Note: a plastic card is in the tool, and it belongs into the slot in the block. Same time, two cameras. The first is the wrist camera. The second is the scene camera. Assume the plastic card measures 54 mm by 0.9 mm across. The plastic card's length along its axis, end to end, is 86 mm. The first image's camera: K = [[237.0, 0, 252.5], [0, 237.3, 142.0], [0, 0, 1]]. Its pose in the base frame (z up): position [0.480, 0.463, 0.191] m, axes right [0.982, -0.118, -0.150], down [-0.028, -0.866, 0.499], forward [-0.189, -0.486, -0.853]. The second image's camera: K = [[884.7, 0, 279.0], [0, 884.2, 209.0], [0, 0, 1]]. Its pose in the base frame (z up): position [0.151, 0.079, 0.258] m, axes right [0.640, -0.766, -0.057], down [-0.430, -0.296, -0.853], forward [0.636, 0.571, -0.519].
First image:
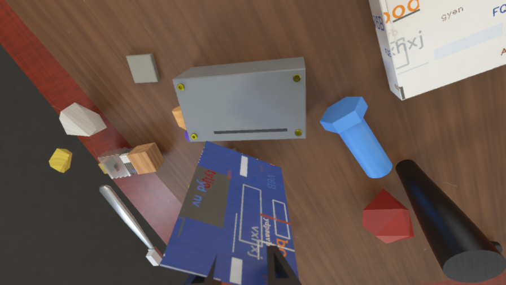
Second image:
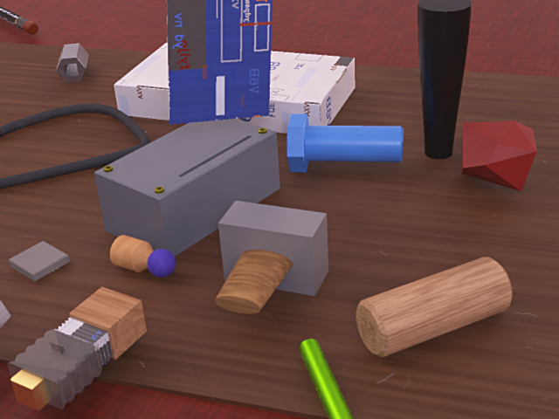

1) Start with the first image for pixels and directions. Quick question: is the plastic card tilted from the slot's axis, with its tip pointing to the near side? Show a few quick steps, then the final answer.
If it were straight, the plastic card would be seen about 35° from end-on
It's seen about 32° from end-on
Its back end leans 35 - 32 = 3° to the near side, so its tip points to the far side
So: No

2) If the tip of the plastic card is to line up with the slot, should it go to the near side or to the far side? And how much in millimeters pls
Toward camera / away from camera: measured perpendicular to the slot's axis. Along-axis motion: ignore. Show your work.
The first image: tip at (244, 154), slot at (249, 131)
The second image: tip at (220, 119), slot at (216, 155)
Let g be the gap along the axis, d the offset away from the first image's camera, and s the offset to the right in the first image
s ≈ 2.2 mm
In the first image it looks 15.9 mm out along the axis: 0.49 g + 0.87 d - 0.01 s = 15.9
In the second image it looks 18.2 mm out along the axis: 0.89 g - 0.43 d + 0.16 s = 18.2
Solving: g = 22.7 mm, d = 5.5 mm
So: 5.5 mm to the near side

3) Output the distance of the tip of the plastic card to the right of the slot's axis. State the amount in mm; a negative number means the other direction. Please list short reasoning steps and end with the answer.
Tip at (244, 154), slot at (249, 131)
Gap along the axis ≈ 22.9 mm
Pushed straight in, it lands at (250, 138)
Its miss has a component of 2.9 px right
Scale that way ≈ 1.34 px/mm
Offset = 2.9 / 1.34 = 2.2 mm
So: 2.2

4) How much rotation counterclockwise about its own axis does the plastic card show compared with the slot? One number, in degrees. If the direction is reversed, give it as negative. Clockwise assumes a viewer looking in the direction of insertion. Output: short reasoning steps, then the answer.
Across its tip, its midline runs from (208, 141) to (279, 167)
Matched to the slot, that would run from (207, 158) to (282, 151)
So it's rolled about 30° clockwise
So: -30

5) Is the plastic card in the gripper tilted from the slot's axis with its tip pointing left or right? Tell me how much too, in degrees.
7° left

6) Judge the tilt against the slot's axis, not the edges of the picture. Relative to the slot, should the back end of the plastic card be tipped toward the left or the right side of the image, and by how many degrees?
Toward the left side, 7 degrees

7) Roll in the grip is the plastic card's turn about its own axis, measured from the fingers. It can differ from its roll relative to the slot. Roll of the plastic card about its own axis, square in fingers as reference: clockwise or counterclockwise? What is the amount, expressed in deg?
30° clockwise

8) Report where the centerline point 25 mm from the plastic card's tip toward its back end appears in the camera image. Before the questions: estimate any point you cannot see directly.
(243, 177)

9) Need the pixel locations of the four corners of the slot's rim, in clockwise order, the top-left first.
(213, 131), (287, 128), (287, 131), (214, 134)

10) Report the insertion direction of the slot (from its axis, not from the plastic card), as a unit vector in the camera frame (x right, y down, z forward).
[0.15, -0.50, 0.85]

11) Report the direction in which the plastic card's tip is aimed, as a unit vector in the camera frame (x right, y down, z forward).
[0.01, -0.49, 0.87]

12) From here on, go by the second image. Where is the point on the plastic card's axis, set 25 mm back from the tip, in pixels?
(220, 73)

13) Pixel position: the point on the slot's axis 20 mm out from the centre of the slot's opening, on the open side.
(212, 121)

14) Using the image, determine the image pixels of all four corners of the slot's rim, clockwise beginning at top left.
(177, 175), (248, 135), (252, 136), (181, 177)

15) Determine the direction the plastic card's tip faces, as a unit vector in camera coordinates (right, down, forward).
[-0.03, 0.91, 0.42]

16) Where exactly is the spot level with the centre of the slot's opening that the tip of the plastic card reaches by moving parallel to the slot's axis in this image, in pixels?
(224, 158)

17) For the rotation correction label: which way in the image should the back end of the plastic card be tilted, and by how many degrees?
Left, 6°

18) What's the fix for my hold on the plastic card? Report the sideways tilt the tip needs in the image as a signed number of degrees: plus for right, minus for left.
6°
